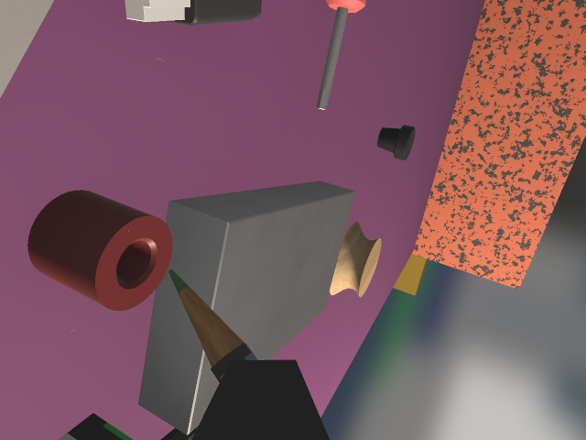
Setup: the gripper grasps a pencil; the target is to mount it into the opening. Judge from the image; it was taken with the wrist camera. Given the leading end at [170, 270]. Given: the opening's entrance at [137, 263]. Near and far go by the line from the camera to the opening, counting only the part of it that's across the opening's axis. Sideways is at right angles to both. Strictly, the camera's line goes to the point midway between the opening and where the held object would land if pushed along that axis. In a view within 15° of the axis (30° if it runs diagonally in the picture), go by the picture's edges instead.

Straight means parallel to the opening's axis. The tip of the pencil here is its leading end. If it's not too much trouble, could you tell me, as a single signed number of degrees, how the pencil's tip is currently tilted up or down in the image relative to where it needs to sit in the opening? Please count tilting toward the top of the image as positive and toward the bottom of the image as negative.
+28°
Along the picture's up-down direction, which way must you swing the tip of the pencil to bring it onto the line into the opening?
Downward
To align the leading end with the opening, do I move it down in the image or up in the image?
down
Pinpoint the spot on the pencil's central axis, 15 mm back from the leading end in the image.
[203, 319]
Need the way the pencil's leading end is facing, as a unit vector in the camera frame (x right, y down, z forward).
[-0.61, -0.74, 0.27]
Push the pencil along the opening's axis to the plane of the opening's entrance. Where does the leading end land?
[139, 257]
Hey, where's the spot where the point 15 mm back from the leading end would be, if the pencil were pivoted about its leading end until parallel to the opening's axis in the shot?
[219, 292]
